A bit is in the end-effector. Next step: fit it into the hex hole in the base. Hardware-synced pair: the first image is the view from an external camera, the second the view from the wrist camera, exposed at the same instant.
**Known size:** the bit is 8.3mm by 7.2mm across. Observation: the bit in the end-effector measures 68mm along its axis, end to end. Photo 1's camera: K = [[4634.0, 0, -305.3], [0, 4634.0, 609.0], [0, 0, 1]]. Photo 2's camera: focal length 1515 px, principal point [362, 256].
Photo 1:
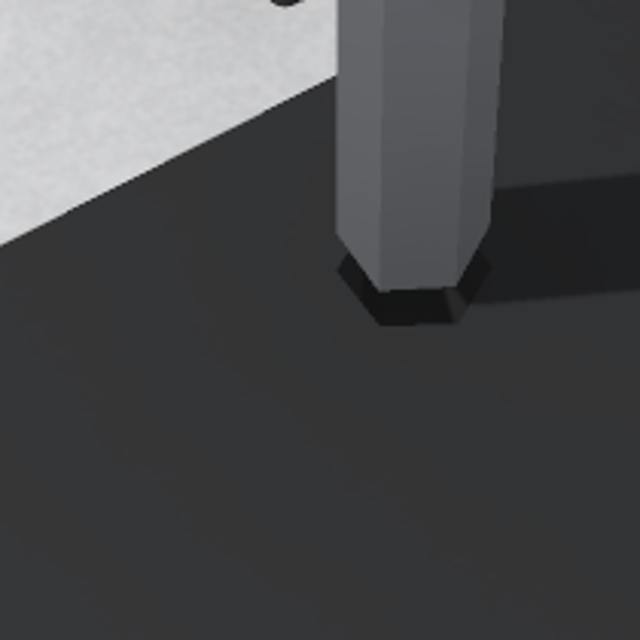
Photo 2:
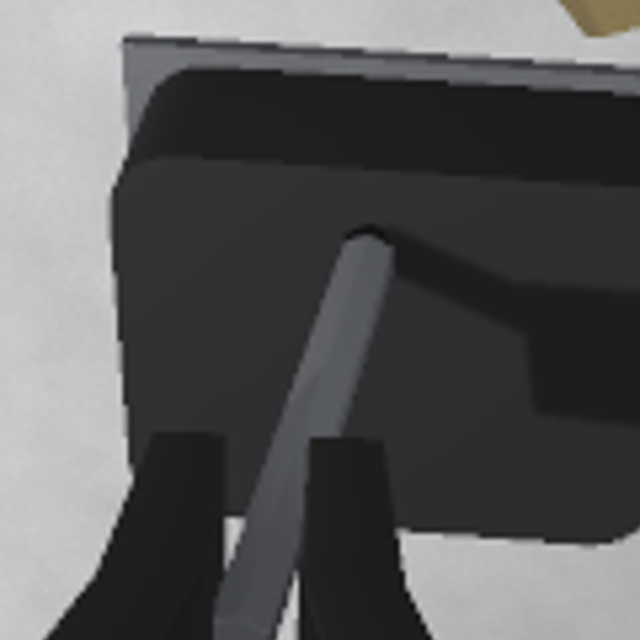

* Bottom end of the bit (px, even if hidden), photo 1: [413, 233]
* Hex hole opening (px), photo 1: [414, 268]
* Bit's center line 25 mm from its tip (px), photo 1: [419, 17]
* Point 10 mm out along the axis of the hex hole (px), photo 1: [428, 164]
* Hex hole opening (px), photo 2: [370, 247]
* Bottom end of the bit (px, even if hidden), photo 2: [369, 254]
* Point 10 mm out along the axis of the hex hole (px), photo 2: [364, 287]
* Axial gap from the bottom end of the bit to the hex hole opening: 2.7 mm
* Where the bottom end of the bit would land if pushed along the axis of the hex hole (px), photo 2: [370, 243]
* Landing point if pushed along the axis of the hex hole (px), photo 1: [409, 260]

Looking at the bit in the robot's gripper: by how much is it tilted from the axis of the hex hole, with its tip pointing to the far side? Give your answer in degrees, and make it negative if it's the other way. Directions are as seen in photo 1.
9.3

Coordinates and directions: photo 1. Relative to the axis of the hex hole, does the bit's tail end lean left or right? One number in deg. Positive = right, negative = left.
-2.5

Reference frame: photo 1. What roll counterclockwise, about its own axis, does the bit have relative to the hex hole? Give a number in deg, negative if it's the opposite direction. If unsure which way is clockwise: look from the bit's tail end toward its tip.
0.0

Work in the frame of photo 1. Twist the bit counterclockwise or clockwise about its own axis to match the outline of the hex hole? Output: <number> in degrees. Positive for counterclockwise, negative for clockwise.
0.0

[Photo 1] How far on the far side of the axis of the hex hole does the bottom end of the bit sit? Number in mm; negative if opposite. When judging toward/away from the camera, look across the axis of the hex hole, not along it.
0.5

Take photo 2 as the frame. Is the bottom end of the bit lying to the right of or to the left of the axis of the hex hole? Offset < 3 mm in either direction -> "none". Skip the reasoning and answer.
none
